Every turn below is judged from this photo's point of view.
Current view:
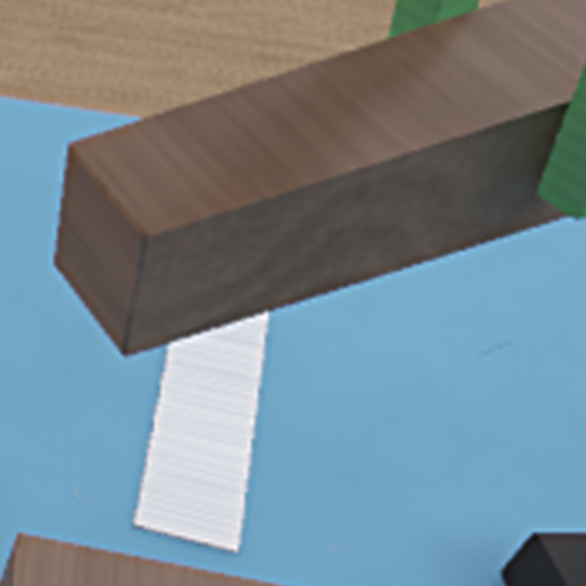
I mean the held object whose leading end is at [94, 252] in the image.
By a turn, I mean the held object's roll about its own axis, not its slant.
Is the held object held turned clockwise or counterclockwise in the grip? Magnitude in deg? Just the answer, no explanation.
clockwise, 1°
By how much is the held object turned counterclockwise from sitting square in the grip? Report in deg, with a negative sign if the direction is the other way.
-1
